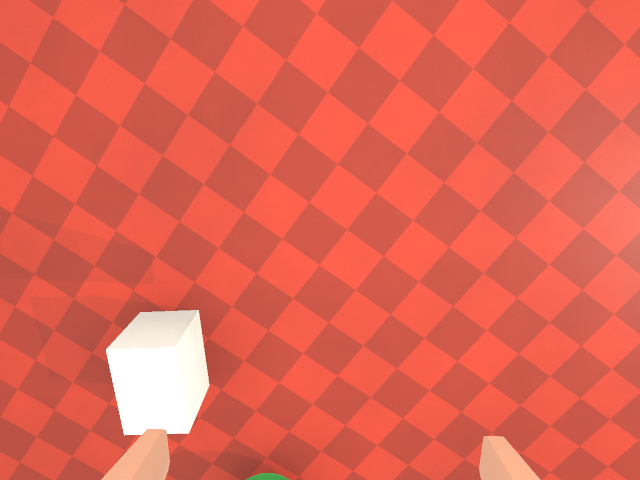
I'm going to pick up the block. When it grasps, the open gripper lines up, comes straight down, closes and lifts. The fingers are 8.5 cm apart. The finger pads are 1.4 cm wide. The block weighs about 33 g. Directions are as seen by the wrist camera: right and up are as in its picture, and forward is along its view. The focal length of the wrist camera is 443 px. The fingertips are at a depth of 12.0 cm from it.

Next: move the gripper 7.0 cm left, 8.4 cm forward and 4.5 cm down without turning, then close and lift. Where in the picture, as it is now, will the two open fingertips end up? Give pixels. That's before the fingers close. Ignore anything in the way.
(79, 459) and (262, 463)

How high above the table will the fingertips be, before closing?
2.1 cm

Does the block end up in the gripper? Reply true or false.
false

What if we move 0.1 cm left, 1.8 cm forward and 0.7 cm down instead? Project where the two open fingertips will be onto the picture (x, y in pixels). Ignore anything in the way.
(185, 442) and (457, 448)

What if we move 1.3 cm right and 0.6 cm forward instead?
(222, 436) and (521, 443)
